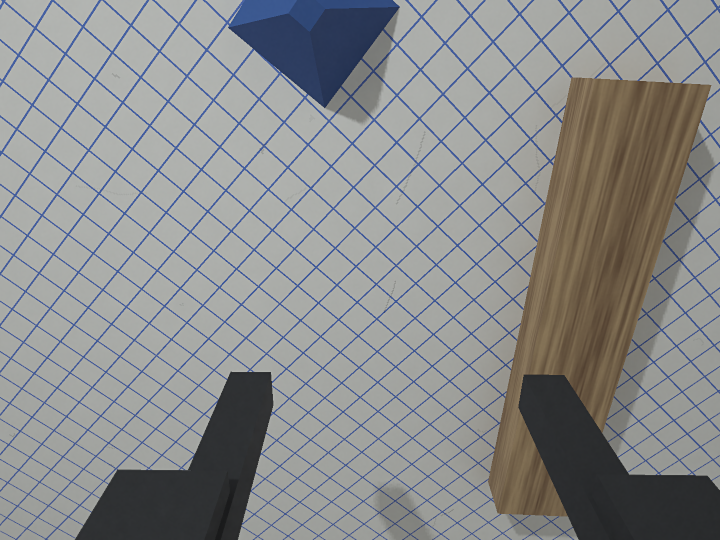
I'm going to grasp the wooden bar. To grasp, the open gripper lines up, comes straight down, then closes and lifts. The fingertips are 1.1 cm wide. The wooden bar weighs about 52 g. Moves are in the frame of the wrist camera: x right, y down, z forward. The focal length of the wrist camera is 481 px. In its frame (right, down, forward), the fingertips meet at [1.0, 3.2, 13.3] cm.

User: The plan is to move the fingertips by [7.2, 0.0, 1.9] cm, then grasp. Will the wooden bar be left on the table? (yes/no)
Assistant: yes
